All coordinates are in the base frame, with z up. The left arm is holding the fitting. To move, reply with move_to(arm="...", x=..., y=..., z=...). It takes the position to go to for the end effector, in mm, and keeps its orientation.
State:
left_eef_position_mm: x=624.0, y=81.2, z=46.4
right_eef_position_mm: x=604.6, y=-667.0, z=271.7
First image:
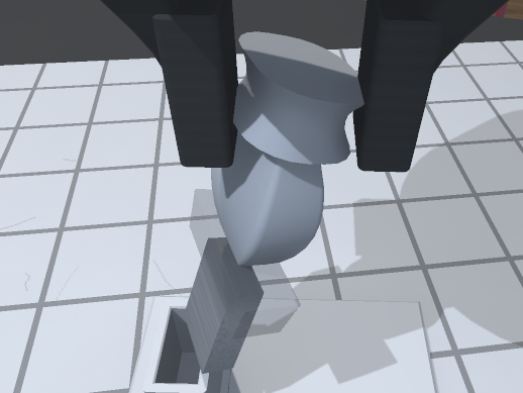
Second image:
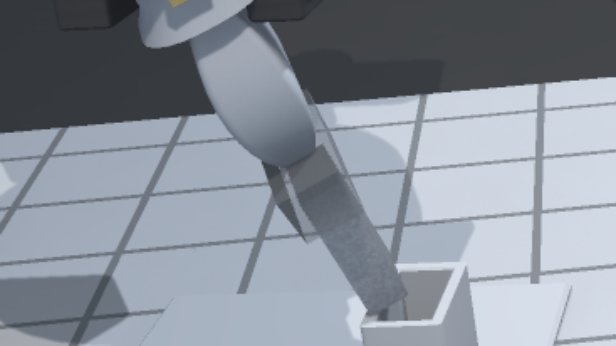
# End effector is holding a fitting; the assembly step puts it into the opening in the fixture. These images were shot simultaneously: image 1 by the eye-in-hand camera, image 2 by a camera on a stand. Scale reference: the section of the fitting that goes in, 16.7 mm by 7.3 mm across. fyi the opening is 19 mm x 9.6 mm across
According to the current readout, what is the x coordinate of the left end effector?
624.0
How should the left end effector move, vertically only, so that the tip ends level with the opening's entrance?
move_to(arm="left", x=624.0, y=81.2, z=44.7)
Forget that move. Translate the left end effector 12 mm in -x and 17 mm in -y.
move_to(arm="left", x=612.0, y=64.2, z=46.4)
